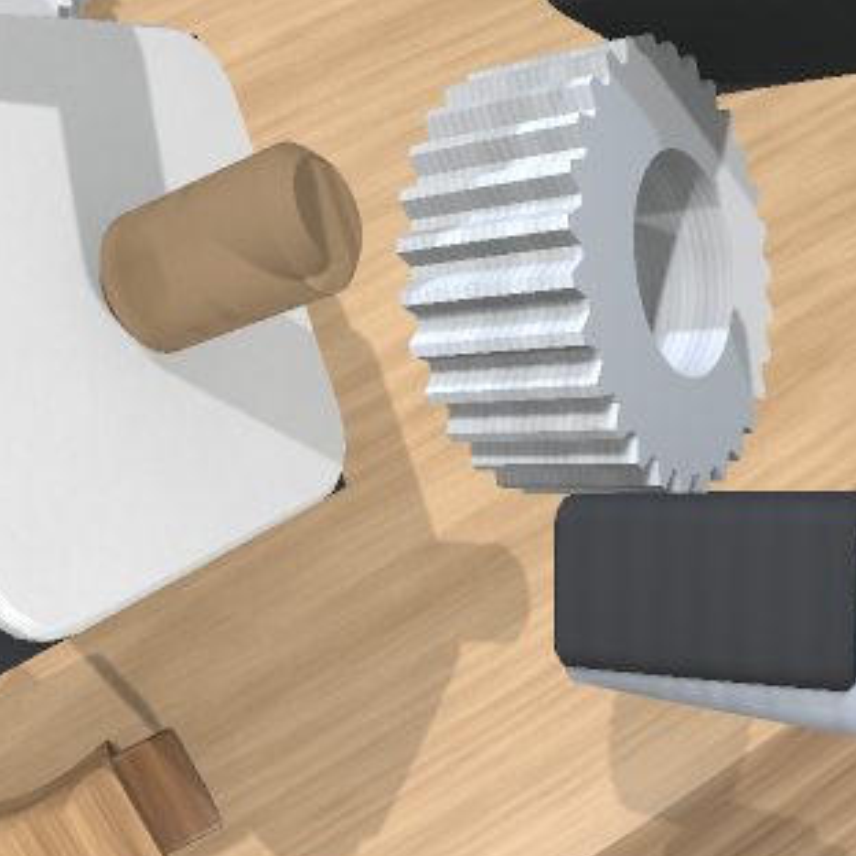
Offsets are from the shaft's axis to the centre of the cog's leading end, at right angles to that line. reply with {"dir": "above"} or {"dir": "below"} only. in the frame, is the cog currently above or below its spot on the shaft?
{"dir": "below"}
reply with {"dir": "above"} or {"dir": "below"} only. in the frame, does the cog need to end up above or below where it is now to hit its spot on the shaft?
{"dir": "above"}
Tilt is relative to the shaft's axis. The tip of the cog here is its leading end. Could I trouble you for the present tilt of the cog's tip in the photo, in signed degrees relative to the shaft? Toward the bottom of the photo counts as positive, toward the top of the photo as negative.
-9°
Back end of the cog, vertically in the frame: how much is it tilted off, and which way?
9°, down
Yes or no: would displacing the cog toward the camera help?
No
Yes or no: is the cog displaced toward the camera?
Yes
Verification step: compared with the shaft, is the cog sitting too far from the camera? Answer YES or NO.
NO
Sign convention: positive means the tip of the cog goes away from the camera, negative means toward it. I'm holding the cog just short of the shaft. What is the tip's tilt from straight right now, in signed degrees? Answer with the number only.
13
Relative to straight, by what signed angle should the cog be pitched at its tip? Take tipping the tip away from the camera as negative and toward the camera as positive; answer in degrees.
+13°
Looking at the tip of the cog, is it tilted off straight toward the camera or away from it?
Away
